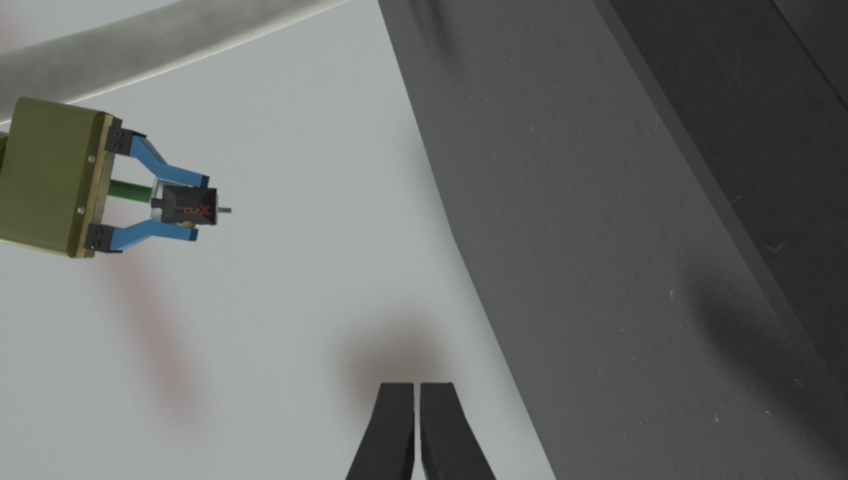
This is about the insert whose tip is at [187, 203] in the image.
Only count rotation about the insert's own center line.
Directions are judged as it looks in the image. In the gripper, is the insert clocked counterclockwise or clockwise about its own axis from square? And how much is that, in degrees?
9° counterclockwise
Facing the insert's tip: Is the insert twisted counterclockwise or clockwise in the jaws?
Counterclockwise
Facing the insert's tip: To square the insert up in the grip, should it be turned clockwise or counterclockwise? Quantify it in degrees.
9° clockwise
